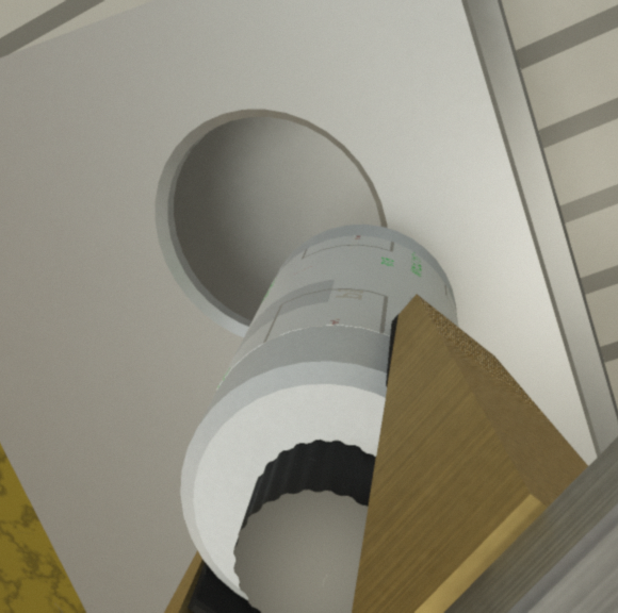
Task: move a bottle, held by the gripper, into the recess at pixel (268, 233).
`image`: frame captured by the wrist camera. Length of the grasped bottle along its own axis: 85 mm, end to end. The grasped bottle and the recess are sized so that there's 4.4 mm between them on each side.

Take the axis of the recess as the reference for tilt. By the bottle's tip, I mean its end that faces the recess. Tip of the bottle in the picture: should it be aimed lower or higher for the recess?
higher

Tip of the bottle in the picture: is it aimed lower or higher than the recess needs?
lower

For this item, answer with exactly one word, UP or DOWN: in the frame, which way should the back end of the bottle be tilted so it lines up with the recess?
DOWN

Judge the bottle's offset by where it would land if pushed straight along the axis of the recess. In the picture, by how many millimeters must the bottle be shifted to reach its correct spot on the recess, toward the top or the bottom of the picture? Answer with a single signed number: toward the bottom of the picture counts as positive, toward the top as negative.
-13.2 mm

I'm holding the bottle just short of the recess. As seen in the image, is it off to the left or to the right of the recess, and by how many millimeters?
To the right, 19.9 mm

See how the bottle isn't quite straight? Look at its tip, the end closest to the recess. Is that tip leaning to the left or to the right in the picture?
Left

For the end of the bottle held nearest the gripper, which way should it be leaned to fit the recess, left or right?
left
